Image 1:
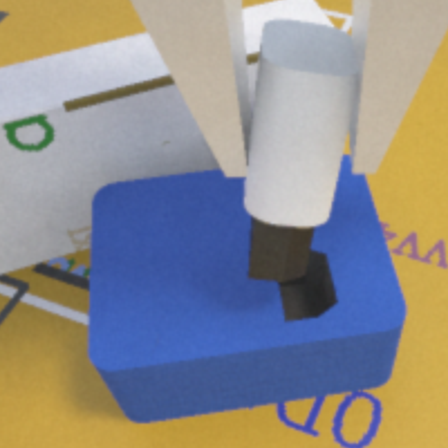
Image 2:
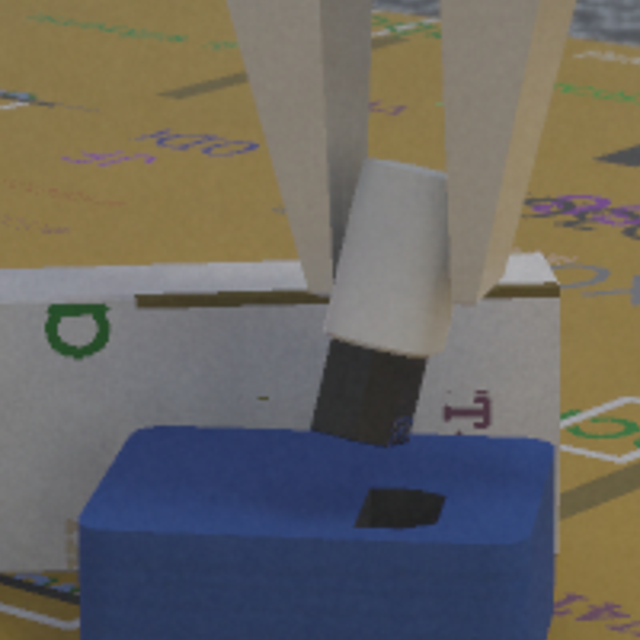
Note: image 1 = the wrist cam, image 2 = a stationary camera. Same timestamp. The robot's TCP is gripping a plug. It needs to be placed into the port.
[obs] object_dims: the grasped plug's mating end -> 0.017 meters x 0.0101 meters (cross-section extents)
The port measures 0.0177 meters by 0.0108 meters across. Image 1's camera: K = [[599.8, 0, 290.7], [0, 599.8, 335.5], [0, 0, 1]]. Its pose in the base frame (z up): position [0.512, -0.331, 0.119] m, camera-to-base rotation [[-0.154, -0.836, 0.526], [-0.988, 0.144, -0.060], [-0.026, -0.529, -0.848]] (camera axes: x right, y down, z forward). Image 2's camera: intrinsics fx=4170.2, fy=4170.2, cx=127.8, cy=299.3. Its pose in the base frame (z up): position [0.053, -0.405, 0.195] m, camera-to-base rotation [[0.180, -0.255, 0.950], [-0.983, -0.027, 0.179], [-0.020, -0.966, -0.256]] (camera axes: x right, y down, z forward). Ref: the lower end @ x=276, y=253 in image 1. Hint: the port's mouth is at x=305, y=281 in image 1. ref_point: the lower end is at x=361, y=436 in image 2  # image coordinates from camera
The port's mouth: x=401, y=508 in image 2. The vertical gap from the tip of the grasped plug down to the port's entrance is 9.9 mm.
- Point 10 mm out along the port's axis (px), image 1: x=305, y=248
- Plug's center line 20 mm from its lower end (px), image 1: x=292, y=152
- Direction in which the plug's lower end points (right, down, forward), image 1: [-0.15, 0.71, 0.69]
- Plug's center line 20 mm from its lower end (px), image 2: x=395, y=291
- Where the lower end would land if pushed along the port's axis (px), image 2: x=362, y=507
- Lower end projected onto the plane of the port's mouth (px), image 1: x=278, y=285

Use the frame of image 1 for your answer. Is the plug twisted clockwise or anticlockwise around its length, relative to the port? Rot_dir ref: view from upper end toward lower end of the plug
Clockwise

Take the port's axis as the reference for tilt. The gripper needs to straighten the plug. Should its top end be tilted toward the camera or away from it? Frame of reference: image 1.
toward

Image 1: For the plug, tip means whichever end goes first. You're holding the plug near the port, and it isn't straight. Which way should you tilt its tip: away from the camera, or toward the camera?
away
